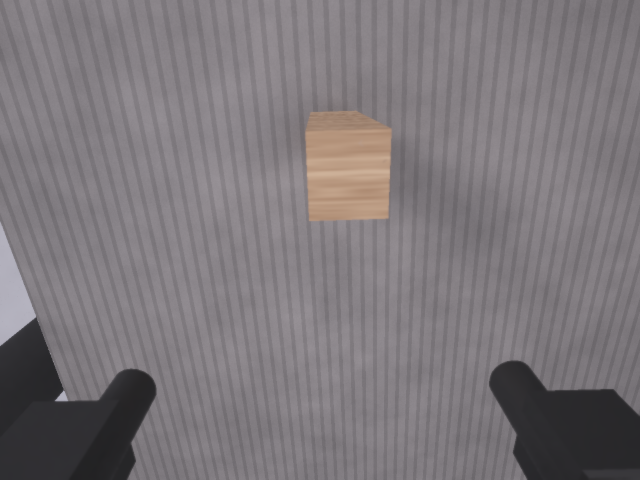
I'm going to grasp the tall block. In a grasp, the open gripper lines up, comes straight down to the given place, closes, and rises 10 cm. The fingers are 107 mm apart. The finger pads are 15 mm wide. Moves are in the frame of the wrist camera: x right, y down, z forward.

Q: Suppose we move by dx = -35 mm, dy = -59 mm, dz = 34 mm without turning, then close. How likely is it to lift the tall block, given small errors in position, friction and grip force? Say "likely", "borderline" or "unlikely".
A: unlikely
